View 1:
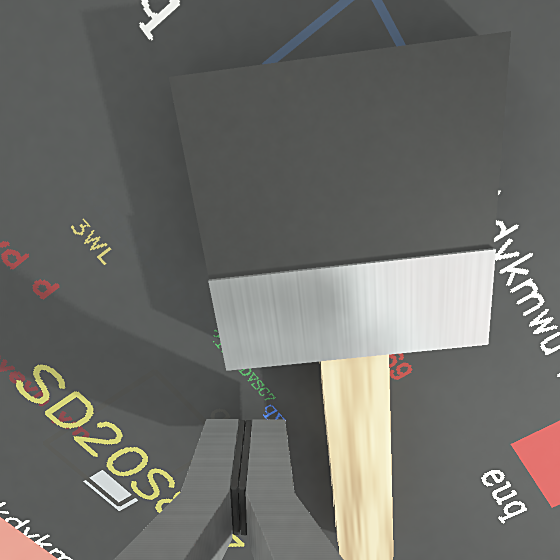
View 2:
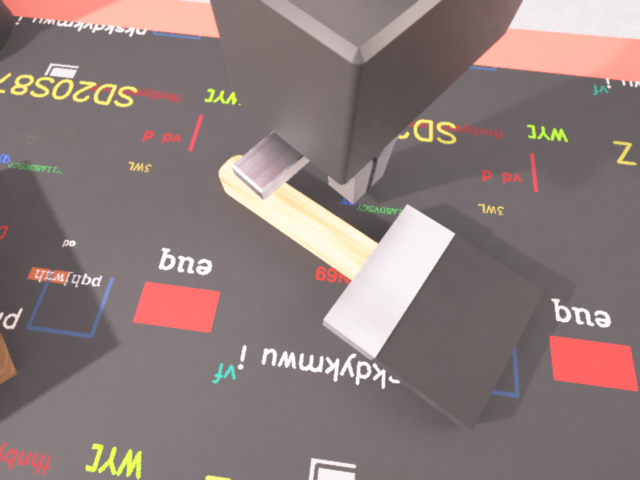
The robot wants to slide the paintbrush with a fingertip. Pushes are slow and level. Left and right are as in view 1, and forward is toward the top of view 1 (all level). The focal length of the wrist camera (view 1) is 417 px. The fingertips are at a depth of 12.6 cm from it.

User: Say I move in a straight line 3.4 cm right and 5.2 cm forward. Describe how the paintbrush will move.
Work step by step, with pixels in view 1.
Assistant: The push goes from (246, 441) to (372, 283).
In view 1, it goes mostly up.
The center of mass is at (349, 308).
The push's line passes through the center of mass.
Pushing up, through the center of mass, slides it with almost no turn.
Answer: It slides along with almost no turn.

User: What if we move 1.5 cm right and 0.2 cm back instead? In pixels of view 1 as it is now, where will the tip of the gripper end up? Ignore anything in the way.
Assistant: (294, 445)
